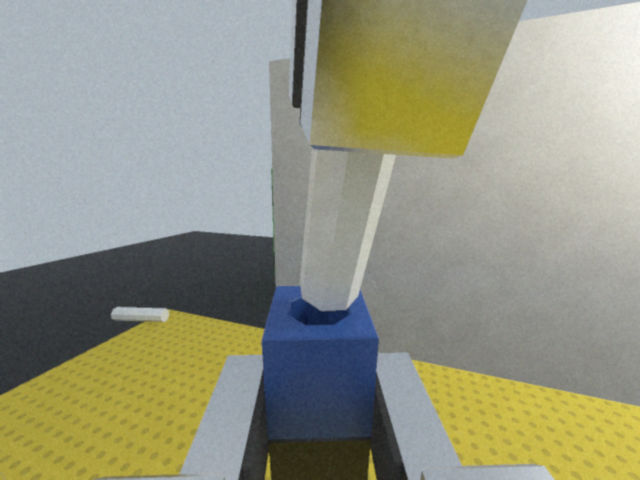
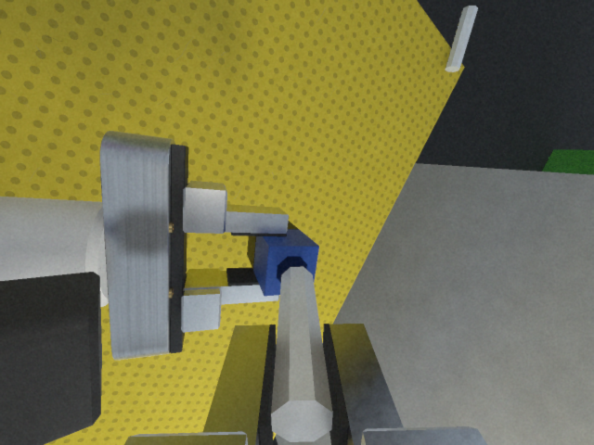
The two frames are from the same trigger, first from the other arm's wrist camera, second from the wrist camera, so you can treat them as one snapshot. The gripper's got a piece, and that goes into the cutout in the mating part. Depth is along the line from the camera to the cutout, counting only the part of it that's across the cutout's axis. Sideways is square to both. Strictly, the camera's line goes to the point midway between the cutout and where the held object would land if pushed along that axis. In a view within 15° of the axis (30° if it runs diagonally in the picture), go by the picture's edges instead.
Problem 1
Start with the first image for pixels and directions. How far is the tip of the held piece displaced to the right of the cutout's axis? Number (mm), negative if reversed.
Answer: 2.5
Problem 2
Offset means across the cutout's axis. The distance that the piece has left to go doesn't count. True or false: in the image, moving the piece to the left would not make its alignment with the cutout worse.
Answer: True
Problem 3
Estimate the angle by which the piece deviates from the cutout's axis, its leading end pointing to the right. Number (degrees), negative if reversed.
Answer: -6
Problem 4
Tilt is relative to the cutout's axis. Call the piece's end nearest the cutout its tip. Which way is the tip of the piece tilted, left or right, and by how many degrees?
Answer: Left, 6 degrees
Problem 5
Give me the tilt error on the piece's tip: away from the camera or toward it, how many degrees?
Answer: Away from the camera, 18°
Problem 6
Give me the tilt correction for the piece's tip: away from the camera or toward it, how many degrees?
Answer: Toward the camera, 18°
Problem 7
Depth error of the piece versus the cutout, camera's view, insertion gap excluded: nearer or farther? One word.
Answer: farther
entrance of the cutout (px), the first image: (319,307)
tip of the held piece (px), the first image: (328,288)
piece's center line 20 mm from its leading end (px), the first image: (339,226)
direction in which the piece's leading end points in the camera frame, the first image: [-0.11, 0.82, 0.56]
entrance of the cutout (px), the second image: (292,271)
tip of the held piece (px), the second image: (297,280)
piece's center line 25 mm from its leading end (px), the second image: (298,314)
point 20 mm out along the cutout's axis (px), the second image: (307,291)
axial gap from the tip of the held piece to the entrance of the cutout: 5.0 mm
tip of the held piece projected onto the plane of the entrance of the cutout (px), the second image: (293,275)
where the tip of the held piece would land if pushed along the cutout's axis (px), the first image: (328,305)
